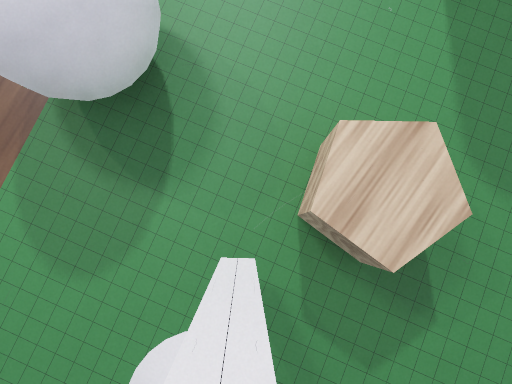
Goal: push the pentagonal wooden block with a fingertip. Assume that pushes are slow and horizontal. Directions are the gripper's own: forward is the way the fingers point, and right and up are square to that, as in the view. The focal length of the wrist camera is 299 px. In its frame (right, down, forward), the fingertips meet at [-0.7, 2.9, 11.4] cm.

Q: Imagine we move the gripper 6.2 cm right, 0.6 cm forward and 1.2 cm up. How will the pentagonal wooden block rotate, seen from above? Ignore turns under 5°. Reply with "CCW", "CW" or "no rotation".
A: CCW

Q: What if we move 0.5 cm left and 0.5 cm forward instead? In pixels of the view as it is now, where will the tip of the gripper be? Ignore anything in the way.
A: [226, 260]

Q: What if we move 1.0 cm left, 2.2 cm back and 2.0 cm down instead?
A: [204, 356]

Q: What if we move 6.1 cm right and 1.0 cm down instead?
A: [393, 293]

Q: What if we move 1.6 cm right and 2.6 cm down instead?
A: [276, 321]

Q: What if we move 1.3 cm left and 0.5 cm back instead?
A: [201, 275]
